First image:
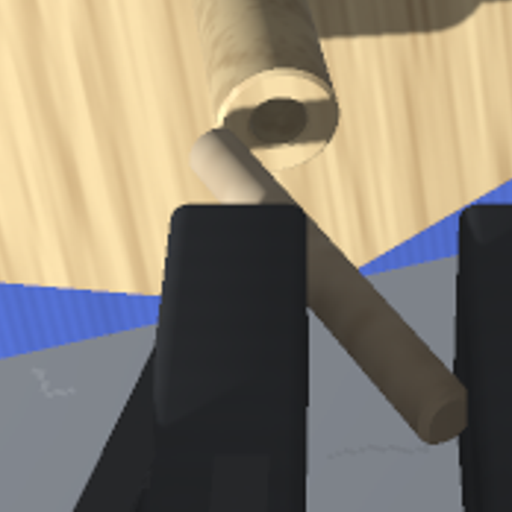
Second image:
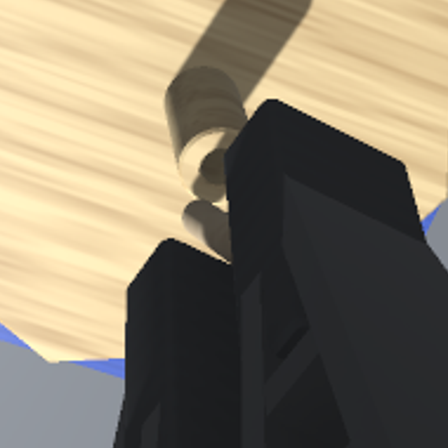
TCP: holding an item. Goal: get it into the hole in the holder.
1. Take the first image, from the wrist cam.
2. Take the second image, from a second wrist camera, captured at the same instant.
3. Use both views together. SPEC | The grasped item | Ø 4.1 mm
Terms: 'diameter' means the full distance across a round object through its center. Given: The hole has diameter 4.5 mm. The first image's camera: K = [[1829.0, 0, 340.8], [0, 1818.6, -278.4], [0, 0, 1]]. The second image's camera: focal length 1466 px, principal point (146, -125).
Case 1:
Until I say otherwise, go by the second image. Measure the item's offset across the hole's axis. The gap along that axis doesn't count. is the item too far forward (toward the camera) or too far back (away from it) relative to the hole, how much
too far back, 4.1 mm
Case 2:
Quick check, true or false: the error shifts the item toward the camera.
False
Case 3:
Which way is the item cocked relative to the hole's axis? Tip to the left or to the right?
Left
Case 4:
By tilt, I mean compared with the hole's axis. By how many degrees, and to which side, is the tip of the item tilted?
12° to the left
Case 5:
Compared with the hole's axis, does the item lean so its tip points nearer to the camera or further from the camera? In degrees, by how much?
16 degrees further
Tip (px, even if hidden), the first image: (210, 148)
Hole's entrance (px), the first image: (279, 123)
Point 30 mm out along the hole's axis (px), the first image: (349, 406)
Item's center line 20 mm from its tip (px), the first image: (342, 298)
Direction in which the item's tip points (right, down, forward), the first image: [-0.50, -0.32, 0.80]
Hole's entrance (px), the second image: (220, 168)
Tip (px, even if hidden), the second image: (198, 216)
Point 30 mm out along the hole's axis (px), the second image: (260, 312)
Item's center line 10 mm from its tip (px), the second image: (221, 232)
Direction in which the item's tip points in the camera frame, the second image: [-0.21, 0.06, 0.98]
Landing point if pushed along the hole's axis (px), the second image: (196, 208)
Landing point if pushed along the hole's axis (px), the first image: (207, 132)
